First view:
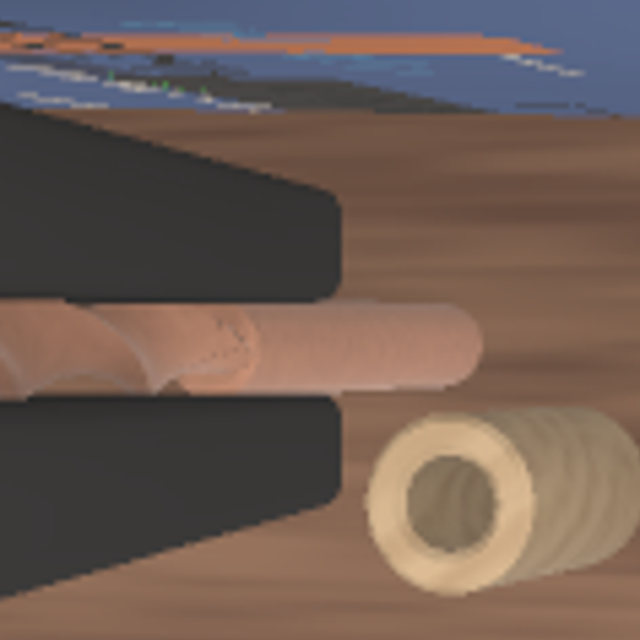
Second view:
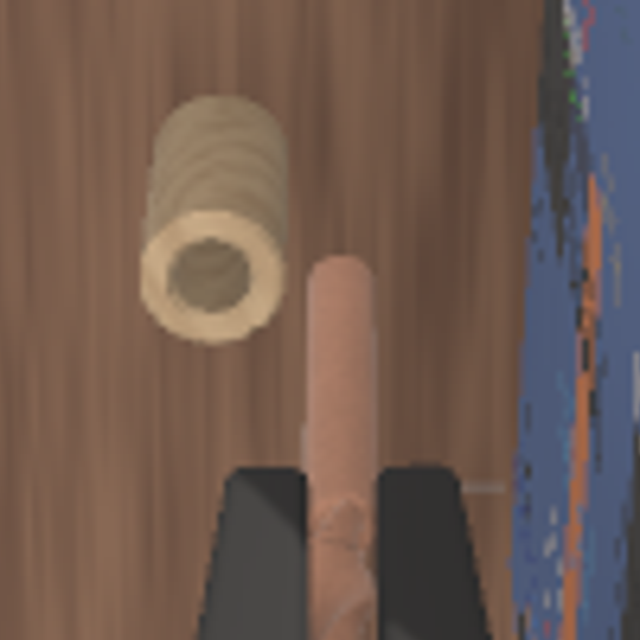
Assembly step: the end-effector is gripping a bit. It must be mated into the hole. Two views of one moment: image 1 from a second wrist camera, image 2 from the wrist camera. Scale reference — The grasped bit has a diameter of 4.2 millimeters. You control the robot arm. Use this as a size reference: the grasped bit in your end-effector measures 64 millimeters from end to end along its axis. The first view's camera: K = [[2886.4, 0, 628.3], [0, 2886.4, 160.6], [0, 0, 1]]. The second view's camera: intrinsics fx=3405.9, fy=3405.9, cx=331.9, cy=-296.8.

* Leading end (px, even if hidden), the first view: (445, 345)
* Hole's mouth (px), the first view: (446, 504)
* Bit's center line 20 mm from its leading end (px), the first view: (291, 347)
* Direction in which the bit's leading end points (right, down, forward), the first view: [0.29, 0.06, 0.96]
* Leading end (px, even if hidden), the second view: (341, 282)
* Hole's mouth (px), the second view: (212, 280)
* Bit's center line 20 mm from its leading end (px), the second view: (342, 448)
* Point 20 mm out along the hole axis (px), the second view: (200, 436)
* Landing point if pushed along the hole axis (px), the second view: (341, 280)
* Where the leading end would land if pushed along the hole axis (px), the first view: (447, 345)
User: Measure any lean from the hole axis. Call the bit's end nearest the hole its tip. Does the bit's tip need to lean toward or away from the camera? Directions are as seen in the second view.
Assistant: It needs to lean away from the camera.
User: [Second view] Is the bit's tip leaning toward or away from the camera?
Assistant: It's leaning toward the camera.
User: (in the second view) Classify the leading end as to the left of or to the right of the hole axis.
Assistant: Right
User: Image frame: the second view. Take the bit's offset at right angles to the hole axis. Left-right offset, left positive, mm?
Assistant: -8 mm
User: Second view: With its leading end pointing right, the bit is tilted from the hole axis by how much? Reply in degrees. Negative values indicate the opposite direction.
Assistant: 0
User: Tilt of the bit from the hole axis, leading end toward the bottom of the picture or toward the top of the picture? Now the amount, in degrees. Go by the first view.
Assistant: 0°
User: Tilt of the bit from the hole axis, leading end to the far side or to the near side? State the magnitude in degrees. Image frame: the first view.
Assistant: 2° to the far side
